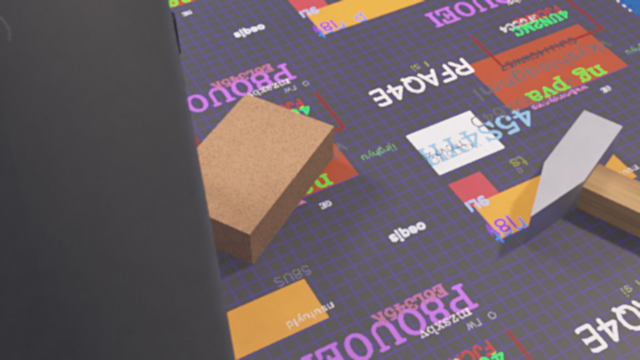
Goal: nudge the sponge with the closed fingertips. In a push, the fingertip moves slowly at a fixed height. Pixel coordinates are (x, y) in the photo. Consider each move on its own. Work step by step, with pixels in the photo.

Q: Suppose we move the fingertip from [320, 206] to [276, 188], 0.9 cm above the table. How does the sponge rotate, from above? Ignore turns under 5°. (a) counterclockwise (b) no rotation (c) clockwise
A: Center of mass: [249, 174]
Looking along the push, its line passes 0.2 cm right of the center of mass.
That leaves almost no lever to turn it.
Answer: b

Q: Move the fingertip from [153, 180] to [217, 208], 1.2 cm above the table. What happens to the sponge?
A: Center of mass: [249, 174]
Looking along the push, its line passes 3.4 cm right of the center of mass.
Pushing on the right turns it counterclockwise.
Answer: It slides, and turns counterclockwise by about 25° (seen from above).
